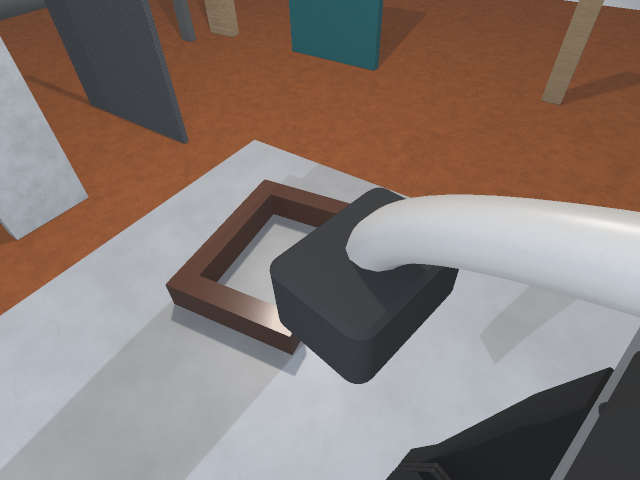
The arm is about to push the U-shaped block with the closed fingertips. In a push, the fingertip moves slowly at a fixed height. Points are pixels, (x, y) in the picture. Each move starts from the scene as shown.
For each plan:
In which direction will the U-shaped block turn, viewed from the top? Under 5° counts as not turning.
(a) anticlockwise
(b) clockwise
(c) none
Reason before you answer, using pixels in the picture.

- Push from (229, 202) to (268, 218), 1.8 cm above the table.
Center of mass: (261, 248)
Looking along the push, its line passes 3.1 cm left of the center of mass.
Pushing on the left turns it clockwise.
Answer: b

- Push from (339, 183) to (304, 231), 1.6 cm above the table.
Center of mass: (261, 248)
Looking along the push, its line passes 2.8 cm left of the center of mass.
Pushing on the left turns it clockwise.
Answer: b

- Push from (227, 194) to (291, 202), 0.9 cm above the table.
Center of mass: (261, 248)
Looking along the push, its line passes 7.3 cm left of the center of mass.
Pushing on the left turns it clockwise.
Answer: b
